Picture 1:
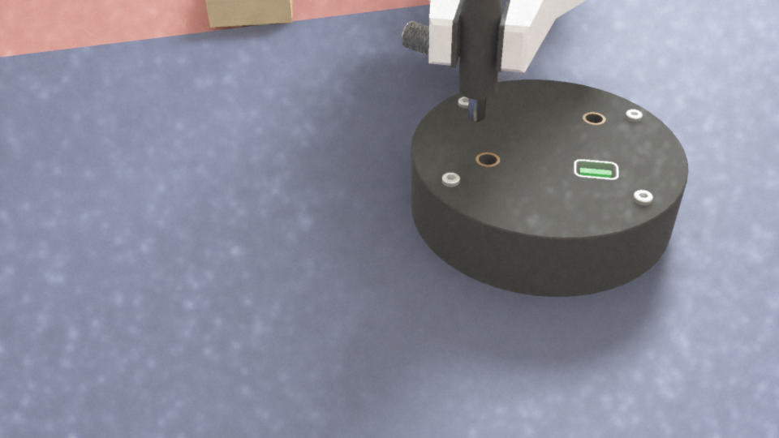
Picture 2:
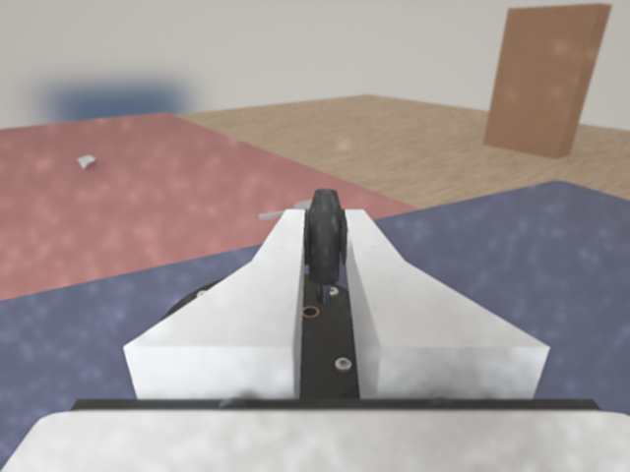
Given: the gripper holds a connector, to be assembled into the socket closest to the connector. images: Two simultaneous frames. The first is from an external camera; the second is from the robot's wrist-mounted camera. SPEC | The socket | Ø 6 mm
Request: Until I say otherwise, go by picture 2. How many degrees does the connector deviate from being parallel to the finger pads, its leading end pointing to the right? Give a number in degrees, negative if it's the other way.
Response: -1
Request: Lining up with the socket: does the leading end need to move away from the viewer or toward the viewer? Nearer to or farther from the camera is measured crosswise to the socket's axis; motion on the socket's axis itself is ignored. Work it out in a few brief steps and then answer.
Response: Picture 2: leading end at (323, 301), socket at (310, 311)
Picture 1: leading end at (476, 118), socket at (487, 159)
Let g be the gap along the axis, d the offset away from picture 2's camera, and s the offset to the right in picture 2
s ≈ 5.3 mm
In picture 2 it looks 4.0 mm out along the axis: 0.8 g + 0.6 d - 0.01 s = 4.0
In picture 1 it looks 12.9 mm out along the axis: 0.81 g - 0.58 d + 0.05 s = 12.9
Solving: g = 10.5 mm, d = -7.2 mm
Answer: away
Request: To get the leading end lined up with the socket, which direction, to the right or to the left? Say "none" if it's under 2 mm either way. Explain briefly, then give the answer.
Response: Leading end at (323, 301), socket at (310, 311)
Gap along the axis ≈ 10.4 mm
Pushed straight in, it lands at (322, 322)
Its miss has a component of 12.8 px to the right
Scale that way ≈ 2.4 px/mm
Offset = 12.8 / 2.4 = 5.3 mm
Answer: left
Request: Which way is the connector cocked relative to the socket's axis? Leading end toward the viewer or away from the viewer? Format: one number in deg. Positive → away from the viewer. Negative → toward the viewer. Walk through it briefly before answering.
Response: Leading end at (323, 301)
30 mm back along its center line: (324, 232)
If it were straight, that would be at (323, 233)
The difference has a component of 1.2 px away from the viewer
At about 1.19 px/mm, that's 1.2 / 1.19 = 1.0 mm
Its upper end leans asin(1.0 / 30) = 2° that way, so its leading end points toward the viewer
Answer: -2
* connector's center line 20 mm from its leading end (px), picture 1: (478, 63)
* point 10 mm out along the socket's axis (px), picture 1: (489, 133)
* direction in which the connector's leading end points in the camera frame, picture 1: [0.04, 0.74, 0.67]
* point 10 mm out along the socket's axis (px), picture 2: (310, 292)
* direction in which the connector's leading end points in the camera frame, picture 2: [-0.01, 0.91, 0.41]
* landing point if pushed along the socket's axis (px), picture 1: (474, 145)
